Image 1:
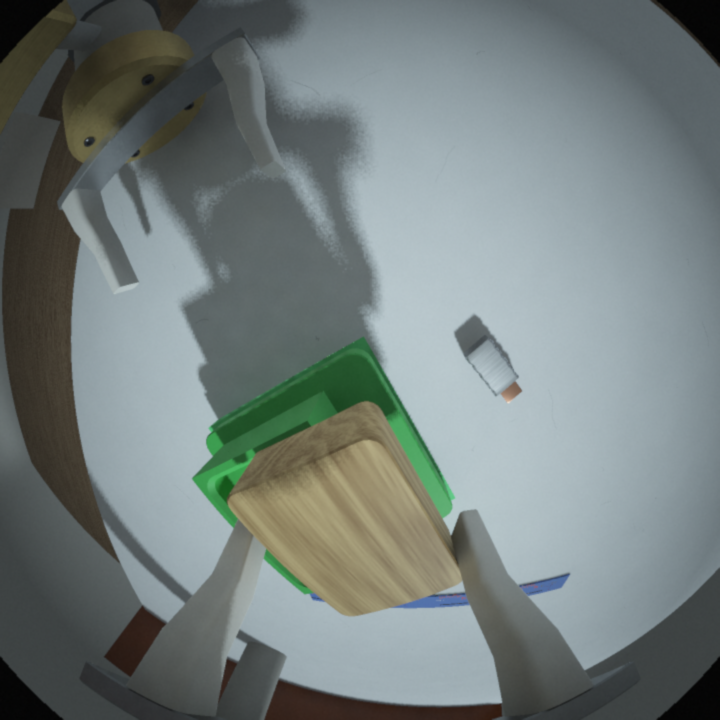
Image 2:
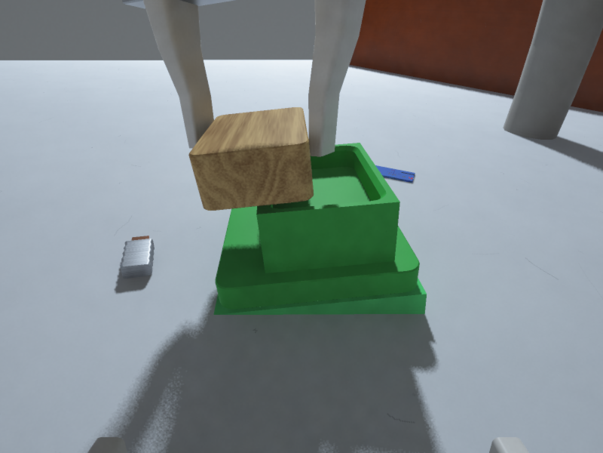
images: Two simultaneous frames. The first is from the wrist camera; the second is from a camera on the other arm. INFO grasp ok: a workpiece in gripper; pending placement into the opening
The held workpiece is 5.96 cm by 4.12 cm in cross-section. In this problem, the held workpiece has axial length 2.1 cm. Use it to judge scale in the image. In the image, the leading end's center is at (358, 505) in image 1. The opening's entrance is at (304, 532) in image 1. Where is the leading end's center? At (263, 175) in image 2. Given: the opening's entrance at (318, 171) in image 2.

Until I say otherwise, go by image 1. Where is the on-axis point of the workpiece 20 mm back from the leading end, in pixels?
(357, 553)
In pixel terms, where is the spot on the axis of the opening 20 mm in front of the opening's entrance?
(291, 575)
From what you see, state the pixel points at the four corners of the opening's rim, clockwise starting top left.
(206, 485), (303, 440), (400, 563), (306, 587)
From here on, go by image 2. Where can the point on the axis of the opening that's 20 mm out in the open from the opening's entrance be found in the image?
(316, 126)
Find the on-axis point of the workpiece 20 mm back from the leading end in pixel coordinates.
(255, 129)
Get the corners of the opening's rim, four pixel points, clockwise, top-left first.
(271, 152), (353, 146), (384, 197), (269, 207)
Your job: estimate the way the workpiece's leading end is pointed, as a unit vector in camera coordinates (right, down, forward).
[0.09, 0.86, 0.51]
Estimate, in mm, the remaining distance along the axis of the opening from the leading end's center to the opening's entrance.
2.2 mm
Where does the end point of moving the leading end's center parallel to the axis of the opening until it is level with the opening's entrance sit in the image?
(263, 179)
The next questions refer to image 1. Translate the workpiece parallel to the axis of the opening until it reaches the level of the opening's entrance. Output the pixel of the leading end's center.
(358, 501)
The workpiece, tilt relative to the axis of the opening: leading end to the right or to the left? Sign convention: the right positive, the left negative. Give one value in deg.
-2
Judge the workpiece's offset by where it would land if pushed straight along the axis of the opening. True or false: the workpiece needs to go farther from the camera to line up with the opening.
True
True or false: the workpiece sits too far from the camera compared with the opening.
False
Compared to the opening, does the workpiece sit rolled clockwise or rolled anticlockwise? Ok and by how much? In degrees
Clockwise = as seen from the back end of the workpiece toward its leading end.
Clockwise, 2 degrees
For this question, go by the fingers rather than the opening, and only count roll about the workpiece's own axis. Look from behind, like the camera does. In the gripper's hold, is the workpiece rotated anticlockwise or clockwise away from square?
It's rotated anticlockwise by 29 degrees.
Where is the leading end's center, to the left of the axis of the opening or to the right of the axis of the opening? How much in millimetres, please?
Right, 15.6 mm
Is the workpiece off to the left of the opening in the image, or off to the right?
It's off to the right.
